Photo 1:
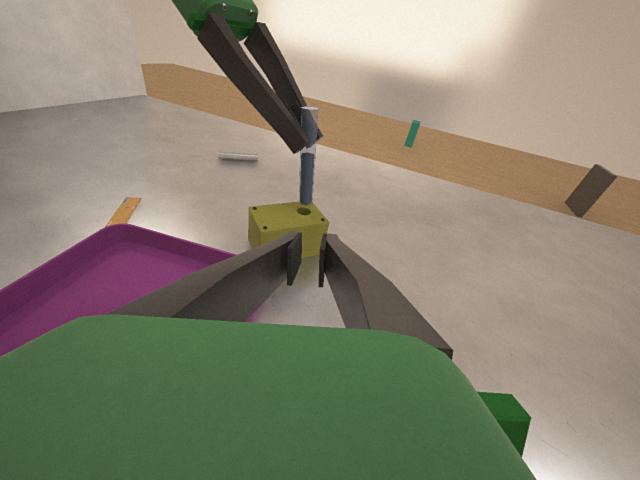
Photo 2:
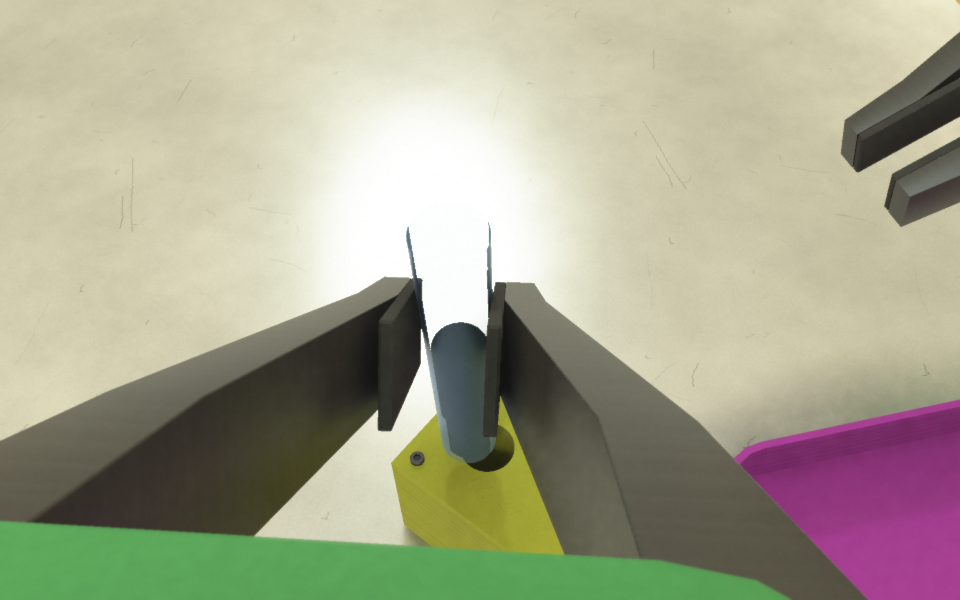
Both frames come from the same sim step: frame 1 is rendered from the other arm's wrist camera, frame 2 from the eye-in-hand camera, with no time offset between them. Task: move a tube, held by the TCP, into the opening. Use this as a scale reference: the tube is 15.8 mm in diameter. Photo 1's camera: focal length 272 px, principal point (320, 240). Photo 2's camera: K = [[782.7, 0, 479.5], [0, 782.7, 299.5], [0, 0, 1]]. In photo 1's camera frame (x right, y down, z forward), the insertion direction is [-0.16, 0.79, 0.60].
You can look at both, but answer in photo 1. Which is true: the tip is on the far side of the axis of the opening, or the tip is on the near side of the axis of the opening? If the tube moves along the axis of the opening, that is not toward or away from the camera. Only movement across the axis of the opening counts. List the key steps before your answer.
Photo 1: tip at (305, 203), opening at (303, 211)
Photo 2: tip at (468, 438), opening at (487, 446)
Let g be the gap along the axis, d the offset away from photo 1's camera, and s the offset to the right in photo 1
s ≈ 0.9 mm
In photo 1 it looks 9.5 mm out along the axis: 0.85 g + 0.52 d = 9.5
In photo 2 it looks -5.3 mm across the axis (right is positive): -0.91 d - 0.42 s = -5.3
Solving: g = 7.9 mm, d = 5.4 mm
Answer: Far side
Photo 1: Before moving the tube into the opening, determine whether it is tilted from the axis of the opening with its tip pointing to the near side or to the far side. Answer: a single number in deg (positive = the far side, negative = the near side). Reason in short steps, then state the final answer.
If it were straight, the tube would be seen about 60° from end-on
It's seen about 64° from end-on
Its tail end leans 64 - 60 = 4° to the far side, so its tip points to the near side
Answer: -4
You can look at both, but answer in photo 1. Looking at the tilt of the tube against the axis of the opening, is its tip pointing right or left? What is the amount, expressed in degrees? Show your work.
Tip at (305, 203)
50 mm back along its center line: (307, 158)
If it were straight, that would be at (311, 160)
The difference has a component of 4.5 px left
At about 0.98 px/mm, that's 4.5 / 0.98 = 4.6 mm
Its tail end leans asin(4.6 / 50) = 5° that way, so its tip points right
Answer: Right, 5 deg
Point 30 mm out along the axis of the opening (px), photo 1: (307, 187)
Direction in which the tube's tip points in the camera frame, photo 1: [-0.07, 0.83, 0.55]
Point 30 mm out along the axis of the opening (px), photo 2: (487, 393)
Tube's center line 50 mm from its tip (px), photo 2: (460, 356)
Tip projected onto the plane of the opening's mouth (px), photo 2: (469, 451)
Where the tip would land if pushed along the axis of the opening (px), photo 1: (304, 209)
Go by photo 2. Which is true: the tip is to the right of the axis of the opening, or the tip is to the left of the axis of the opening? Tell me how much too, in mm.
Left, 5.3 mm
